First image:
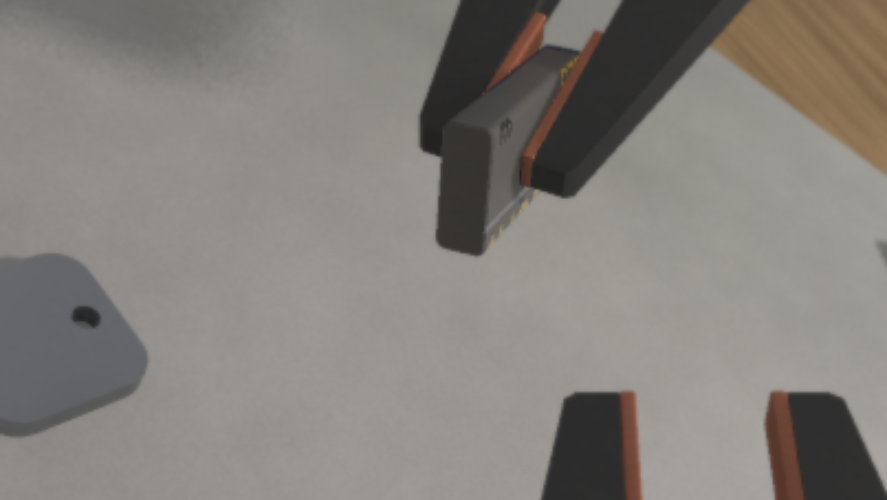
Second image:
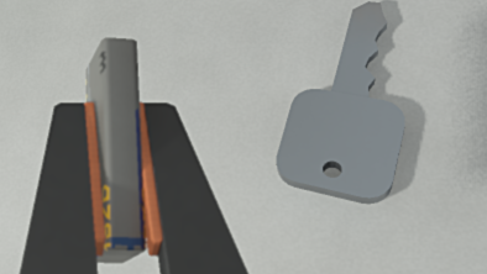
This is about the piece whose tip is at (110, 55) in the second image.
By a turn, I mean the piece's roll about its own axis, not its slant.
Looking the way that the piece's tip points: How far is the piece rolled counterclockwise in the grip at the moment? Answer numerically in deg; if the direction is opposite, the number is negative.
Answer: -7
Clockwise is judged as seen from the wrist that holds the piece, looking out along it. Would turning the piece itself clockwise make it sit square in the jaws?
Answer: No
